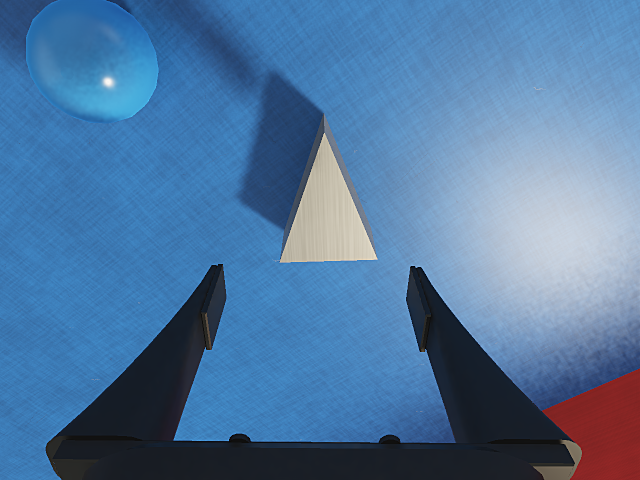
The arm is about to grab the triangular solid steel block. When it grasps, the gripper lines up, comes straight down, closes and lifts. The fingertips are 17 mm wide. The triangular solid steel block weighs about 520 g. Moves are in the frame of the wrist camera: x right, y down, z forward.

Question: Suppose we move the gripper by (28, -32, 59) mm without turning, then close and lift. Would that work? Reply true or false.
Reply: false
